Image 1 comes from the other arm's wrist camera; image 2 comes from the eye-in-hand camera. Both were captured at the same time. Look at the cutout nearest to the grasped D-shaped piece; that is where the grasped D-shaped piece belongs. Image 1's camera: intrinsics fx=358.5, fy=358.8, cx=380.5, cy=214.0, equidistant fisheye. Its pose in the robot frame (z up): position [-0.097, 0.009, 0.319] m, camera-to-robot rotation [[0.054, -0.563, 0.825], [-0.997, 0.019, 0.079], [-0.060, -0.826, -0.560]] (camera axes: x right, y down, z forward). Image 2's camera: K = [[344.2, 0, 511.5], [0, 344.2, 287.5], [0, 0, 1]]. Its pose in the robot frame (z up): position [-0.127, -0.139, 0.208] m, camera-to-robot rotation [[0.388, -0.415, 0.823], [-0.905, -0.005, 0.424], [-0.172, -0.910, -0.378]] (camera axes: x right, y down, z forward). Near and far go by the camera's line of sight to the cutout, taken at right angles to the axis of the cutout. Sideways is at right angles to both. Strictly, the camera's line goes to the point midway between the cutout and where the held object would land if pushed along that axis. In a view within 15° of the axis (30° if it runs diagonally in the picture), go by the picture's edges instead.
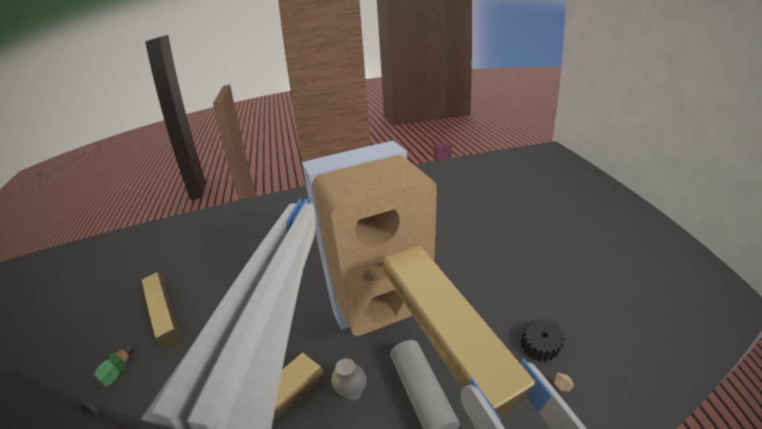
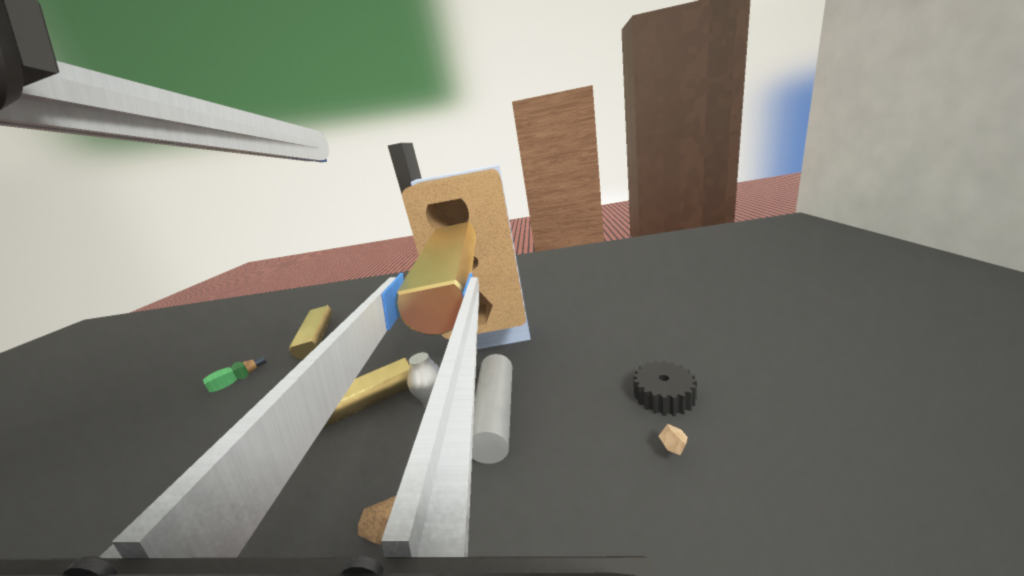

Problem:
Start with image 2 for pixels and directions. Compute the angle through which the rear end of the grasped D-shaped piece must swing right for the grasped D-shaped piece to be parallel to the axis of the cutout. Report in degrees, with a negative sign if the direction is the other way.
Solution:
0
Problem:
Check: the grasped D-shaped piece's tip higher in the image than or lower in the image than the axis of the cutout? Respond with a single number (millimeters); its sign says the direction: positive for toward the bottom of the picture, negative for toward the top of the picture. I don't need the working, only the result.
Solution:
12
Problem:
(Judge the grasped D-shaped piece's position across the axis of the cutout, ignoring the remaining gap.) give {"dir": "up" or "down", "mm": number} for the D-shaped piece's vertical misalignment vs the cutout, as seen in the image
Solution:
{"dir": "down", "mm": 12}
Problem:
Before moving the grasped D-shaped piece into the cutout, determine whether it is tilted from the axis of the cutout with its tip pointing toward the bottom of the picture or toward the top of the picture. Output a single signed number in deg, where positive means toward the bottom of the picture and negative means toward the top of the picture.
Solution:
-1
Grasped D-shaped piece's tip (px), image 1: (402, 259)
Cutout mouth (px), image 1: (377, 226)
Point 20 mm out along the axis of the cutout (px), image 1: (389, 241)
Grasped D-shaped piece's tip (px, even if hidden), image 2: (455, 236)
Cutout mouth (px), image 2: (447, 214)
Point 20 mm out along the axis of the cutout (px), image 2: (444, 218)
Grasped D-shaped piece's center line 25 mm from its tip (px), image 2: (452, 244)
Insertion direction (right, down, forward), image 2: [-0.06, -0.37, 0.93]
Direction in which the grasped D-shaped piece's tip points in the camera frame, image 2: [-0.07, -0.38, 0.92]
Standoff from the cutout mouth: 28 mm
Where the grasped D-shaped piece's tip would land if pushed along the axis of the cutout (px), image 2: (458, 228)
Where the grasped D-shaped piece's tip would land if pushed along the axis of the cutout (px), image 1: (386, 238)
